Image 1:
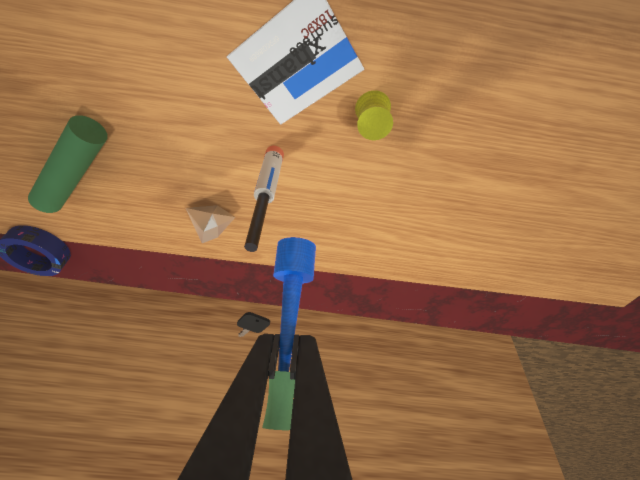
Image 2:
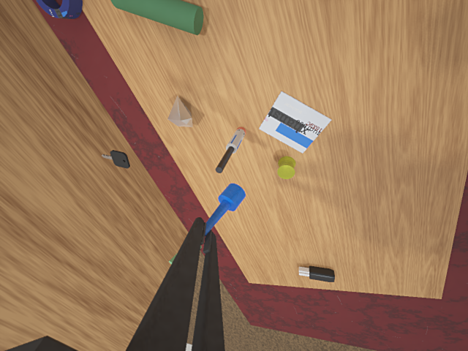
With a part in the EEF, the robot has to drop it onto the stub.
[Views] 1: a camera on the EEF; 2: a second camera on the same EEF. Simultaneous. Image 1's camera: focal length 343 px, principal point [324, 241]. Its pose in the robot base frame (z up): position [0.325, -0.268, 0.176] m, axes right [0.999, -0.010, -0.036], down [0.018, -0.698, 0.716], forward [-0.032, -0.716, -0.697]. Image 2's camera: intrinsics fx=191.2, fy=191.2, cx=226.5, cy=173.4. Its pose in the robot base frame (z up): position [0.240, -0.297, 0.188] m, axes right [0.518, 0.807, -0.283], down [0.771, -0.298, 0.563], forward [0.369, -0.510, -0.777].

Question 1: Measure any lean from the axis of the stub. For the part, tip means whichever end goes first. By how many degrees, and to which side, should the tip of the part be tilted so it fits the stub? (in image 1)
3° to the right

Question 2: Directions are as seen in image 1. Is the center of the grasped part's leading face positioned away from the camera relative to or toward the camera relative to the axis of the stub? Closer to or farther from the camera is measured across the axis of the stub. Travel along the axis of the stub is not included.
toward

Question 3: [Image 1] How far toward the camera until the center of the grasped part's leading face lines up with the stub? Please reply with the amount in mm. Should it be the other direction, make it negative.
-10

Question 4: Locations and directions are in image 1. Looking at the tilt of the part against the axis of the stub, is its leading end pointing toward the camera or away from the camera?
toward

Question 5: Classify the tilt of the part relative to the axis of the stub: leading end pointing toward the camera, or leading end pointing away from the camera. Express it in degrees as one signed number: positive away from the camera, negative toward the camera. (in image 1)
-20
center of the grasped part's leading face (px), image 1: [296, 245]
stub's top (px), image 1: [250, 247]
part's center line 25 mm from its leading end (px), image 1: [290, 304]
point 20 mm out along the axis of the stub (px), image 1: [241, 284]
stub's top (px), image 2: [218, 170]
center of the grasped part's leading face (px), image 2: [237, 190]
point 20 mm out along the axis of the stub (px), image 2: [209, 186]
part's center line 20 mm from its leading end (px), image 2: [222, 209]
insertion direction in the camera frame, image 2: [0.28, -0.56, 0.78]
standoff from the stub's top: 3 mm
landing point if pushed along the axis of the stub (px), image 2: [237, 188]
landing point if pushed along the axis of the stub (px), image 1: [297, 240]
